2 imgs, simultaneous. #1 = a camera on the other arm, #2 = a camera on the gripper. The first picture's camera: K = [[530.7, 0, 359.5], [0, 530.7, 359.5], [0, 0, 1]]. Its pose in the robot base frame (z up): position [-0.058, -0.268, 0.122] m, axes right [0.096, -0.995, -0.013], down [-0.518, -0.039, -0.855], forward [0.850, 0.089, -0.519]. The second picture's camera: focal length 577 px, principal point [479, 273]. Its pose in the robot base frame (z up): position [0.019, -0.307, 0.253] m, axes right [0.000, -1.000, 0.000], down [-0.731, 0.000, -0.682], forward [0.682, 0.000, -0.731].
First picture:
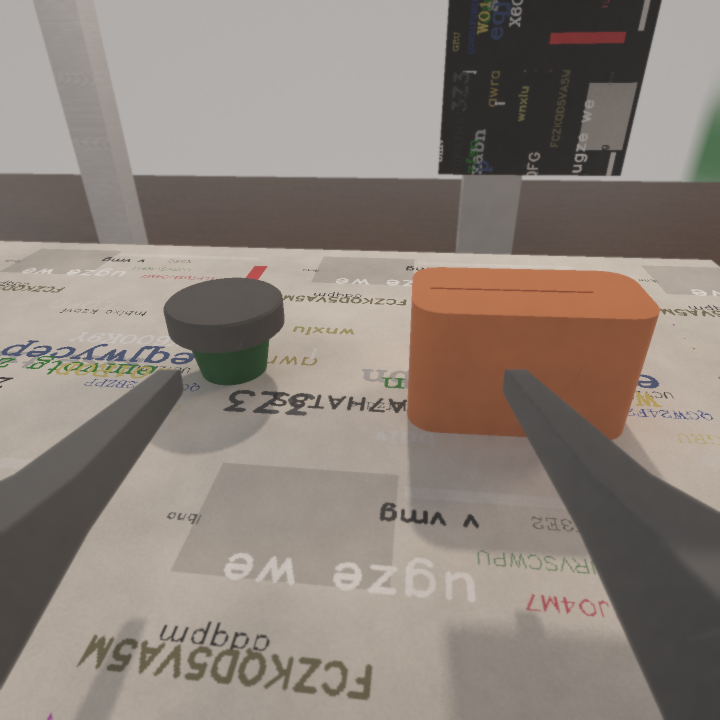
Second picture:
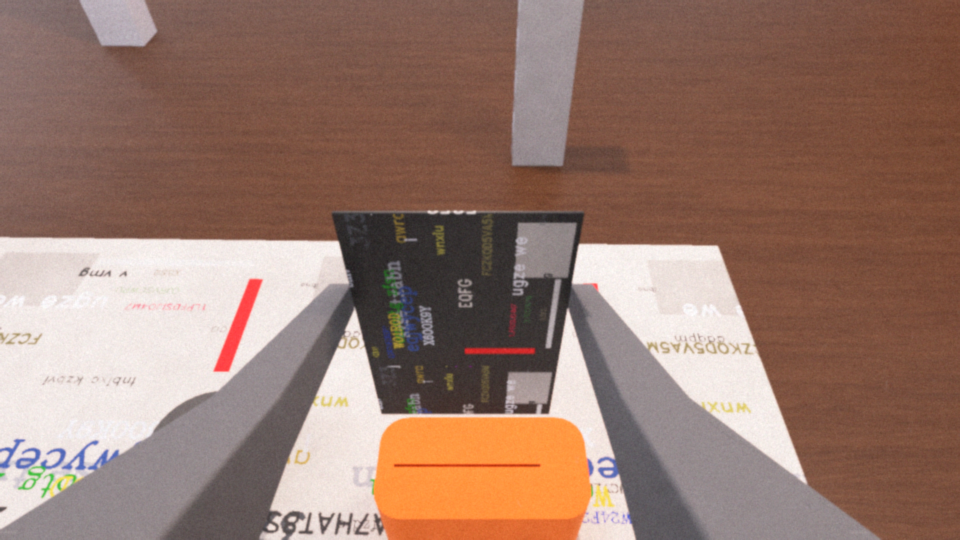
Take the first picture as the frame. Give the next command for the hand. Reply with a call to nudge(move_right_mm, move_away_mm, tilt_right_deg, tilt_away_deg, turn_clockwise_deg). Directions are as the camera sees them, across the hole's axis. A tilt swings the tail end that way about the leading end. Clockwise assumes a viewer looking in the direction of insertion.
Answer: nudge(0.0, -0.1, 0, 0, 0)
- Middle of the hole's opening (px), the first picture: [510, 290]
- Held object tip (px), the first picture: [527, 175]
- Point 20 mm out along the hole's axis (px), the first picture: [519, 232]
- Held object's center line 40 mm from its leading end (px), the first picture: [550, 18]
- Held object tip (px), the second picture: [465, 413]
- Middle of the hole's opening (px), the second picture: [467, 465]
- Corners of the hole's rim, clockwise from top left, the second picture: [397, 463], [537, 463], [537, 467], [396, 467]
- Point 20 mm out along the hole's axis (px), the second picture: [466, 440]
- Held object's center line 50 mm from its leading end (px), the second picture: [461, 317]
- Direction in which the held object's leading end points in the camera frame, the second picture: [0.00, 0.68, 0.73]
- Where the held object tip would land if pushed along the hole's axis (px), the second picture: [467, 465]
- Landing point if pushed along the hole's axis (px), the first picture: [510, 290]

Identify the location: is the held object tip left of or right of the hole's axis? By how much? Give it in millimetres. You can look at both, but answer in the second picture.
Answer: 0.0 mm

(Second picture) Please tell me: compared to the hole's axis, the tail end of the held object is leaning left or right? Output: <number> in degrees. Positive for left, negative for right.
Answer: 0
